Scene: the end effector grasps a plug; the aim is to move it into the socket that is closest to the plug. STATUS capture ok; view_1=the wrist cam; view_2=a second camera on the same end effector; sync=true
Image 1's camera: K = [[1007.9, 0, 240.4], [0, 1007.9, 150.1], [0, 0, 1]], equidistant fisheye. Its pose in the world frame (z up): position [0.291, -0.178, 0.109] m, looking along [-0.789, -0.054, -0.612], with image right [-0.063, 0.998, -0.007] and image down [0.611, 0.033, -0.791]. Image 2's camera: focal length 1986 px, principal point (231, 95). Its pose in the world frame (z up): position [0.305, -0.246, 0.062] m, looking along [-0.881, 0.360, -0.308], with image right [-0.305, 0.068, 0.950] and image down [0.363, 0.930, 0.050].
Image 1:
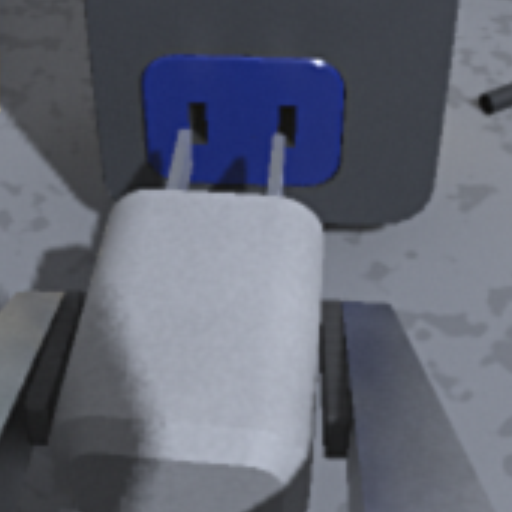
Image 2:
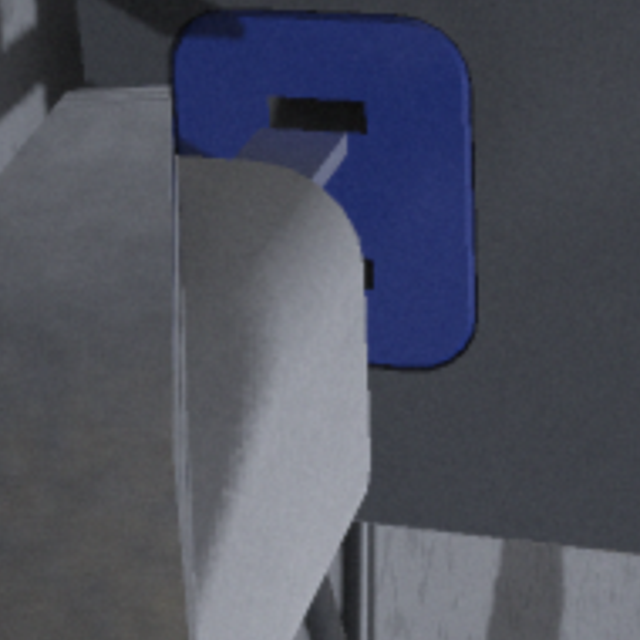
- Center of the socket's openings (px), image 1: (242, 124)
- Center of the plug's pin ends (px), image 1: (232, 148)
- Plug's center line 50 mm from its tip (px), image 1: (184, 454)
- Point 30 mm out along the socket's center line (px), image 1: (226, 273)
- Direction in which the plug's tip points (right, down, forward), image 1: [0.09, -0.62, 0.78]
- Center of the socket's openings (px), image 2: (321, 194)
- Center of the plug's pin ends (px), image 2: (308, 222)
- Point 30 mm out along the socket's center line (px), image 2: (192, 393)
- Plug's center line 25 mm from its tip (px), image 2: (191, 385)
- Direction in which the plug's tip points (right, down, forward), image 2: [0.32, -0.34, 0.89]
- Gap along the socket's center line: 7 mm
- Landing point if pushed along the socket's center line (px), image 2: (333, 183)
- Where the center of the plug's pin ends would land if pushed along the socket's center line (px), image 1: (235, 119)
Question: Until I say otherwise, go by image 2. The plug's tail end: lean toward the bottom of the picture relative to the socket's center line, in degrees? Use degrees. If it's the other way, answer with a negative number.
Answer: -1.6
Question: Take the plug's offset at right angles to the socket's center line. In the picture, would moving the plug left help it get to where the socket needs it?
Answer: Yes
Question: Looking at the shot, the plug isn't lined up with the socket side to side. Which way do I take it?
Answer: Left
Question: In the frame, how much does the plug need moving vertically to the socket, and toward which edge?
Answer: 1 mm, toward the bottom edge
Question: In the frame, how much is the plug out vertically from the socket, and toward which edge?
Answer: 1 mm, toward the top edge
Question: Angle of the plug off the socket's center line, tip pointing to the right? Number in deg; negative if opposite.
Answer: 0.7
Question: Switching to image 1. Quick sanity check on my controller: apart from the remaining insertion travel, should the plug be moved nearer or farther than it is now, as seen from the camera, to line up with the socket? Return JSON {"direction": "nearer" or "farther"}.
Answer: {"direction": "farther"}
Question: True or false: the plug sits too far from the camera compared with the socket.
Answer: False
